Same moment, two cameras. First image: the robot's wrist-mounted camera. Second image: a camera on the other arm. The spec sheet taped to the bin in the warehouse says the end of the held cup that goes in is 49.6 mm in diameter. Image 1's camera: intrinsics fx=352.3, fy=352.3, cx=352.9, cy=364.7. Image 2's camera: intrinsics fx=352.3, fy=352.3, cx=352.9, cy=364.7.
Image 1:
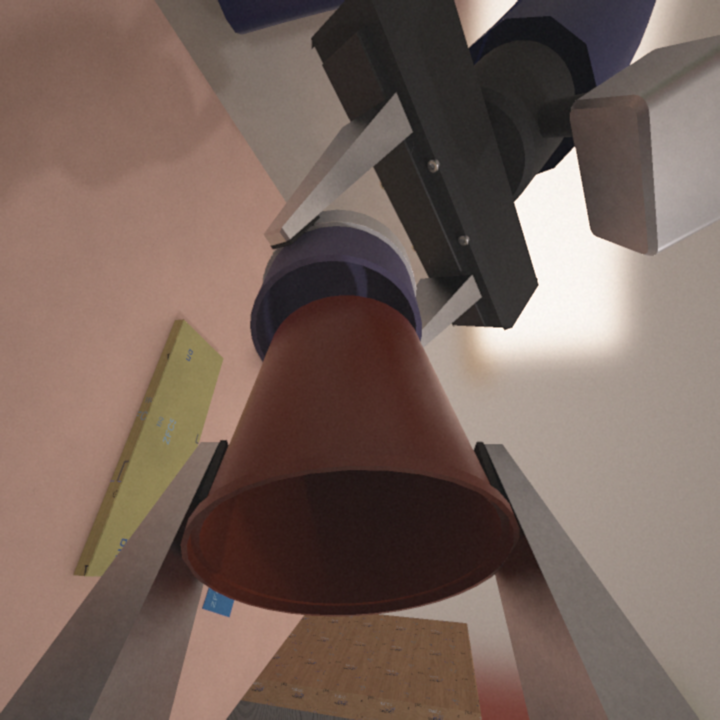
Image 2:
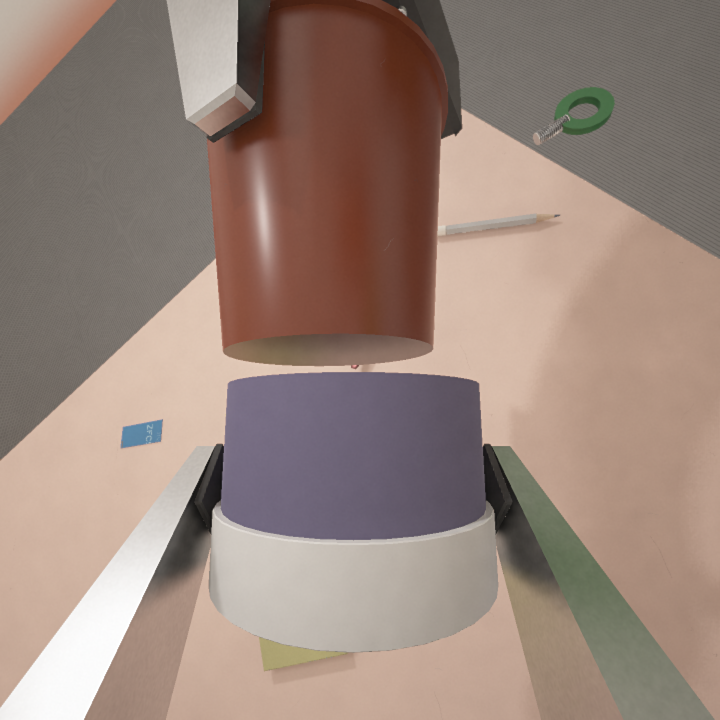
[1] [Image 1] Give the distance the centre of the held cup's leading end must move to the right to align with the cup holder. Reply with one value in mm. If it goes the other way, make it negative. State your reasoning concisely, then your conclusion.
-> Leading end at (345, 363), cup holder at (336, 337)
Gap along the axis ≈ 8.1 mm
Pushed straight in, it lands at (346, 348)
Its miss has a component of 10.8 px to the right
Scale that way ≈ 2.91 px/mm
Offset = 10.8 / 2.91 = 3.7 mm
Answer: -3.7
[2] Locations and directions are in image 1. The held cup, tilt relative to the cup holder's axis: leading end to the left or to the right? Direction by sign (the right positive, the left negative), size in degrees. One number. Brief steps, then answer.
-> Leading end at (345, 363)
50 mm back along its center line: (350, 505)
If it were straight, that would be at (340, 504)
The difference has a component of 10.1 px to the right
At about 4.56 px/mm, that's 10.1 / 4.56 = 2.2 mm
Its back end leans asin(2.2 / 50) = 3° that way, so its leading end points to the left
Answer: -3
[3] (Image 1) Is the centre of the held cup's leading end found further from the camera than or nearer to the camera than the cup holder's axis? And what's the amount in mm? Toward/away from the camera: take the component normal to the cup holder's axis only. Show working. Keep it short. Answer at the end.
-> Image 1: leading end at (345, 363), cup holder at (336, 337)
Image 2: leading end at (330, 354), cup holder at (353, 387)
Let g be the gap along the axis, d the offset away from image 1's camera, and s the offset to the right in image 1
s ≈ 3.7 mm
In image 1 it looks 8.1 mm out along the axis: 0.57 g + 0.82 d - 0.02 s = 8.1
In image 2 it looks 8.2 mm out along the axis: 1.0 g - 0.05 d + 0.07 s = 8.2
Solving: g = 8.2 mm, d = 4.3 mm
Answer: Further, 4.3 mm
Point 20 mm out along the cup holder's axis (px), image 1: (333, 375)
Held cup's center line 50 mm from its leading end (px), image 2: (326, 166)
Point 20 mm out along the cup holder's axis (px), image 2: (353, 308)
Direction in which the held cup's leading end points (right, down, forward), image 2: [0.03, 0.99, -0.12]
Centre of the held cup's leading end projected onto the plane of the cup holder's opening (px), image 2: (329, 387)
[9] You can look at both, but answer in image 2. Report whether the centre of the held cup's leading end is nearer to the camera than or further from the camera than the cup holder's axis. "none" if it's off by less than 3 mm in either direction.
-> none
